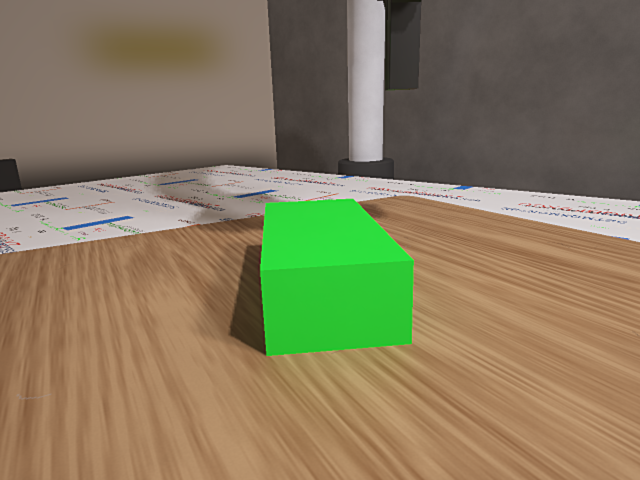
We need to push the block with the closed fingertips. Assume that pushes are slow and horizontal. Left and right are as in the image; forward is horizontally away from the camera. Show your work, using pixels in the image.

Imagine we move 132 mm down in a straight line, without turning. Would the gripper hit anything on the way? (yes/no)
Path of the gripper's tip: (401, 89) to (398, 299)
Height above the table: 104 mm to -27 mm
After 105 mm, a finger hits the table at (410, 260).
Answer: yes
